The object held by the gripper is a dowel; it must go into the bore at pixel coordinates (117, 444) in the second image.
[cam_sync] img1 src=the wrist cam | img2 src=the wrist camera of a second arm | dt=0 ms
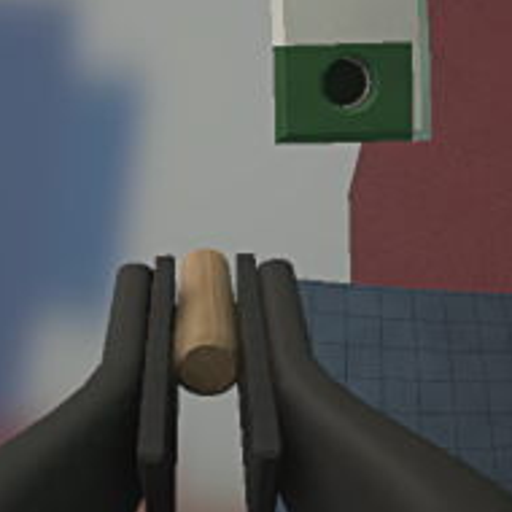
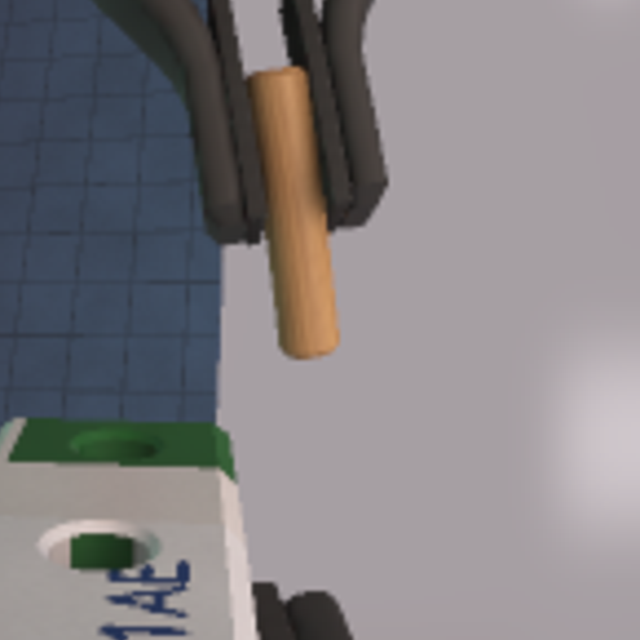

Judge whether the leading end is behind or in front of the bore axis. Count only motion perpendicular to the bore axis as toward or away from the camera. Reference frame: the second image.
Behind
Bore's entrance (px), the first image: (348, 82)
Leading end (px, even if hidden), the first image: (205, 270)
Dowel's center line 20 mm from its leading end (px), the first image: (206, 319)
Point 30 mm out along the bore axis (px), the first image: (371, 84)
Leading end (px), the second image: (310, 352)
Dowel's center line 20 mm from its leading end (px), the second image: (290, 185)
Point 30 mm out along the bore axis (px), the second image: (120, 120)
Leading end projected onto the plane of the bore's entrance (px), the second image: (309, 372)
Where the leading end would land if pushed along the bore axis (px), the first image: (207, 265)

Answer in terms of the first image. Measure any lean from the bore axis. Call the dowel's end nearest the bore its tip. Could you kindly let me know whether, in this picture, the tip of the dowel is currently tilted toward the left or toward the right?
The tip is tilted toward the left.

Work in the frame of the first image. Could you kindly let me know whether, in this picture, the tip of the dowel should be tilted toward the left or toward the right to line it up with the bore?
The tip should be tilted toward the right.
